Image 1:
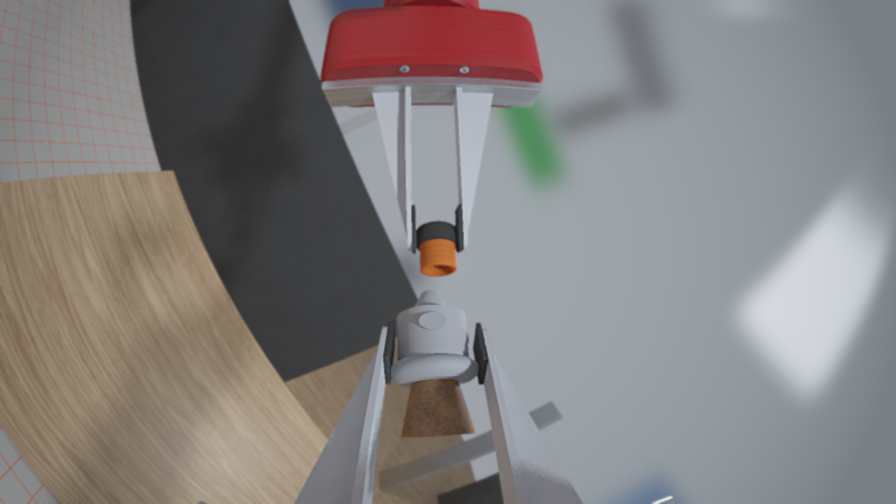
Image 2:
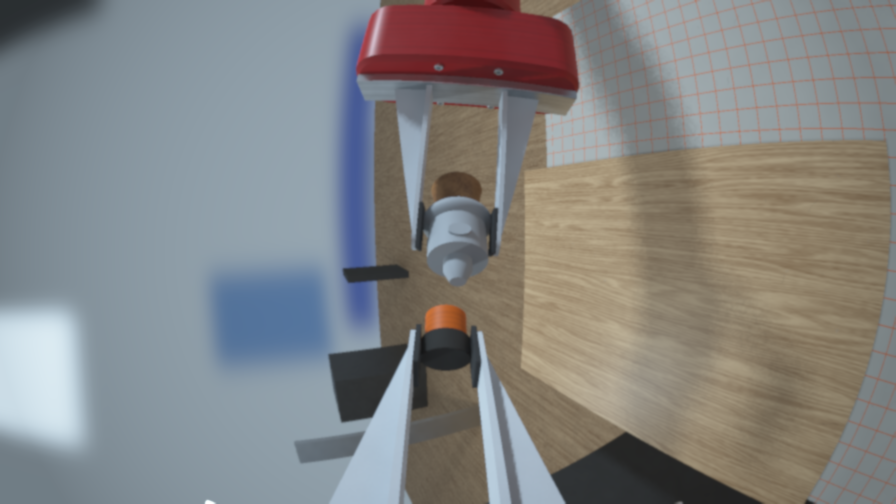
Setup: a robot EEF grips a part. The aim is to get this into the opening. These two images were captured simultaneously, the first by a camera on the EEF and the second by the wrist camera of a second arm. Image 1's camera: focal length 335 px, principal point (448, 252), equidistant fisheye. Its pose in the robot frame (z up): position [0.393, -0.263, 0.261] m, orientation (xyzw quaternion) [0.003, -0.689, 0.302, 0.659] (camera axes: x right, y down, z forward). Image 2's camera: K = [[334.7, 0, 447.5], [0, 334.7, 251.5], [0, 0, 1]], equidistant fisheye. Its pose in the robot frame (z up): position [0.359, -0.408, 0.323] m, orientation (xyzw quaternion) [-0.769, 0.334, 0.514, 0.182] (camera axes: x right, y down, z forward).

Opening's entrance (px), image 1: (438, 270)
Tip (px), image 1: (429, 293)
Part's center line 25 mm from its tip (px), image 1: (432, 343)
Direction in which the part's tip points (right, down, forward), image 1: [-0.07, -0.84, 0.53]
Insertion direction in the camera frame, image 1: [-0.06, -0.91, 0.41]
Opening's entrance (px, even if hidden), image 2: (445, 316)
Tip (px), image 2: (457, 281)
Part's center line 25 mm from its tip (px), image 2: (457, 243)
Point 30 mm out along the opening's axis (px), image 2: (446, 271)
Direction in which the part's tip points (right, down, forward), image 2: [-0.01, 0.78, -0.62]
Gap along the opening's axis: 15.0 mm
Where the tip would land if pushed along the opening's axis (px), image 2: (458, 306)
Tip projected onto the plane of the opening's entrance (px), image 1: (428, 265)

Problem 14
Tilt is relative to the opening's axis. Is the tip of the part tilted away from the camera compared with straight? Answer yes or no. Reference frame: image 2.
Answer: yes

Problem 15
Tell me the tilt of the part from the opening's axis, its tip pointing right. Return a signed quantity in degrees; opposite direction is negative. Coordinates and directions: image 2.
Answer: -1

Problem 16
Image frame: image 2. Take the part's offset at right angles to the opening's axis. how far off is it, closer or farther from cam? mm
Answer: closer, 8.1 mm

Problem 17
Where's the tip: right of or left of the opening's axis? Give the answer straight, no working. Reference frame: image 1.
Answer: Left

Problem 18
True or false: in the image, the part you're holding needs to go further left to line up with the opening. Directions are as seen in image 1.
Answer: False

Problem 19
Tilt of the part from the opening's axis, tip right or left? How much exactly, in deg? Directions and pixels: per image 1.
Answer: 0°
